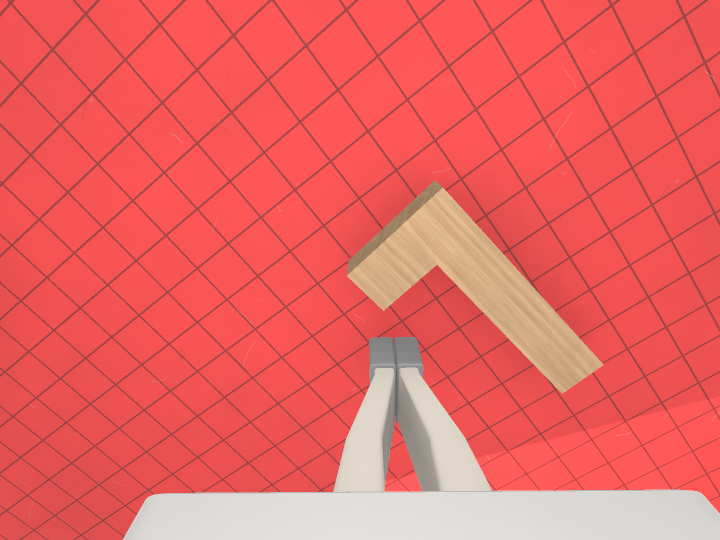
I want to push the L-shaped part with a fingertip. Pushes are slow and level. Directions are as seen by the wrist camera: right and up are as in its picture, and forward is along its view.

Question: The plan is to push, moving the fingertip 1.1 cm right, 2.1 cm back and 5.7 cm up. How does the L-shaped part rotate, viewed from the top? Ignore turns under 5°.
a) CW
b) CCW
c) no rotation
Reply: a

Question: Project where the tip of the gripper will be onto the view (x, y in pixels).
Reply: (427, 224)

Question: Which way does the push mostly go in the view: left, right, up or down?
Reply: up

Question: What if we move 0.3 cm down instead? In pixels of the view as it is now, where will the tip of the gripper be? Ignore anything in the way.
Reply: (392, 372)

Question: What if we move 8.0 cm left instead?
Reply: (203, 364)

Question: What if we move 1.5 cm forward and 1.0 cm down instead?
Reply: (390, 379)

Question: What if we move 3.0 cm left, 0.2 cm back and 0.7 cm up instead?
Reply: (320, 349)

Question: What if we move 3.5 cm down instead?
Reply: (393, 448)
